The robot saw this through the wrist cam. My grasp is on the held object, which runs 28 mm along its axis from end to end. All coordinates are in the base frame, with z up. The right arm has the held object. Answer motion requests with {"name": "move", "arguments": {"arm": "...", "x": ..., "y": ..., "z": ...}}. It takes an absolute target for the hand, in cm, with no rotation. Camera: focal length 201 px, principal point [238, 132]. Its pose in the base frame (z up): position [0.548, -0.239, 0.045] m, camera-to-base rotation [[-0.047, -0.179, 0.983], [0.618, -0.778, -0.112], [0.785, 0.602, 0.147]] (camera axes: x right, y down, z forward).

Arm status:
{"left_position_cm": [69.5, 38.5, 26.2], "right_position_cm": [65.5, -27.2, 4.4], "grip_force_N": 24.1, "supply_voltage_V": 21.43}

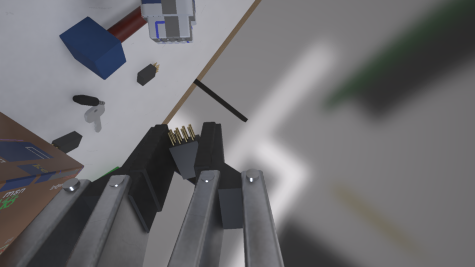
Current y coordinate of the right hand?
-27.2 cm
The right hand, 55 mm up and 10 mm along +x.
{"name": "move", "arguments": {"arm": "right", "x": 66.5, "y": -27.2, "z": 9.9}}
